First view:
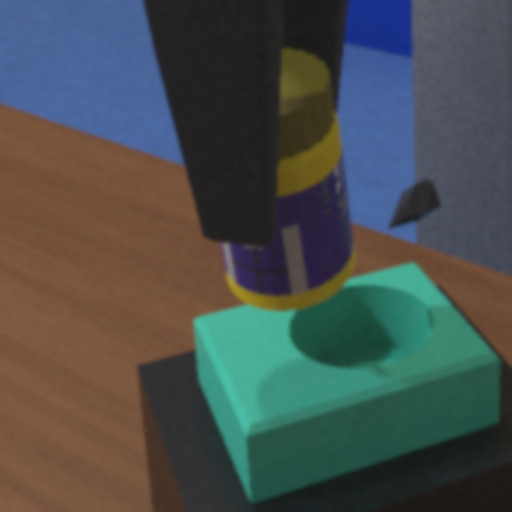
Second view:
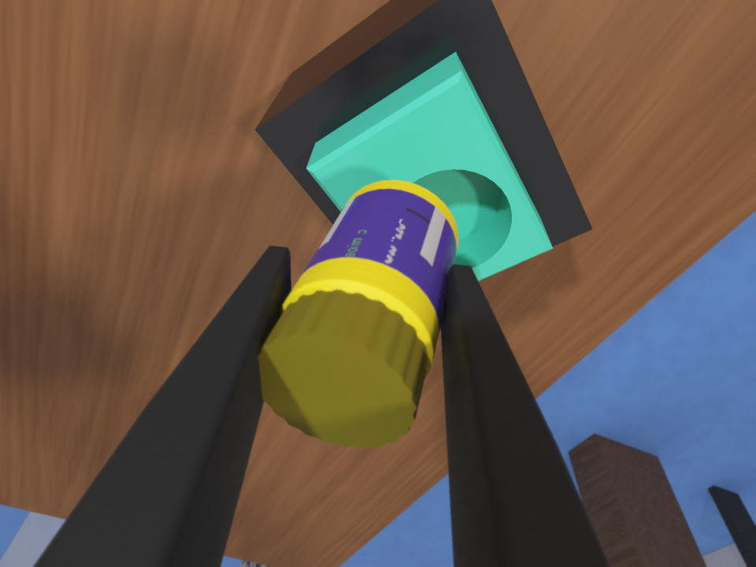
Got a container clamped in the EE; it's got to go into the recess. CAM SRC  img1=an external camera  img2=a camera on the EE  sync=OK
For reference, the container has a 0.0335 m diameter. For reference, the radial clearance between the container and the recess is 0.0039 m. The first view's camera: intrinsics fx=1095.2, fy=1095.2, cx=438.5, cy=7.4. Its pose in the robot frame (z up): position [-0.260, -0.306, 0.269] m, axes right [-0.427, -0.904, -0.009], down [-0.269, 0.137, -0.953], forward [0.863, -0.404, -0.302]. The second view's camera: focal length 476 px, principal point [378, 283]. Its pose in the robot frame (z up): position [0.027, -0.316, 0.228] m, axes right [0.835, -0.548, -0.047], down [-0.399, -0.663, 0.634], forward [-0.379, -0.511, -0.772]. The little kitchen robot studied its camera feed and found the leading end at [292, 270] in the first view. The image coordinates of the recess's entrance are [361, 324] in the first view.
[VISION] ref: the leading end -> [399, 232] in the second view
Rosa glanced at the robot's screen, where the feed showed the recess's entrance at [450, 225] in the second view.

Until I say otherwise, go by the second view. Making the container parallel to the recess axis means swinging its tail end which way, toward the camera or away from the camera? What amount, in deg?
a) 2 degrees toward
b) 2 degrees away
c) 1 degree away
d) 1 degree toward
b
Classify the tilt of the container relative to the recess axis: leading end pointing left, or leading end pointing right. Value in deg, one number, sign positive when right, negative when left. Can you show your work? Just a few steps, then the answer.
Leading end at [399, 232]
50 mm back along its center line: [346, 361]
If it were straight, that would be at [396, 370]
The difference has a component of 48.9 px left
At about 4.96 px/mm, that's 48.9 / 4.96 = 9.9 mm
Its tail end leans asin(9.9 / 50) = 11° that way, so its leading end points right
So: 11
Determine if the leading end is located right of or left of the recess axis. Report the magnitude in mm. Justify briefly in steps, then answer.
Leading end at [399, 232], recess at [450, 225]
Gap along the axis ≈ 26.6 mm
Pushed straight in, it lands at [400, 186]
Its miss has a component of 47.2 px left
Scale that way ≈ 3.03 px/mm
Offset = 47.2 / 3.03 = 15.6 mm
So: Left, 15.6 mm
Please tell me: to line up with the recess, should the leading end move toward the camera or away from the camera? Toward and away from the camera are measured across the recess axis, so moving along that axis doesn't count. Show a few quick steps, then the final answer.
The second view: leading end at [399, 232], recess at [450, 225]
The first view: leading end at [292, 270], recess at [361, 324]
Let g be the gap along the axis, d the offset away from the second view's camera, and s the offset to the right in the second view
s ≈ -15.6 mm
In the second view it looks -0.2 mm out along the axis: 0.54 g + 0.84 d + 0.07 s = -0.2
In the first view it looks 14.6 mm out along the axis: 0.83 g - 0.06 d + 0.55 s = 14.6
Solving: g = 26.8 mm, d = -16.1 mm
So: Away
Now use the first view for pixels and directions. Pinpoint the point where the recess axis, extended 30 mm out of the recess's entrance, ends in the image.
[358, 229]
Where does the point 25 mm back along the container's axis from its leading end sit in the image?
[280, 195]
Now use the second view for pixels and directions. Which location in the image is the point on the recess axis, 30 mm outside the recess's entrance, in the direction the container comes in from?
[457, 280]
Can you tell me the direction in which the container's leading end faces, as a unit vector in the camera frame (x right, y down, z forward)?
[0.25, -0.60, 0.76]
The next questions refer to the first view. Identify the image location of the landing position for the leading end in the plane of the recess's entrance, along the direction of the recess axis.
[297, 357]
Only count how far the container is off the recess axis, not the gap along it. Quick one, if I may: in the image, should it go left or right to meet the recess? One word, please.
right
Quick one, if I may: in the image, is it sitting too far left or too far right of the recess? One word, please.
left
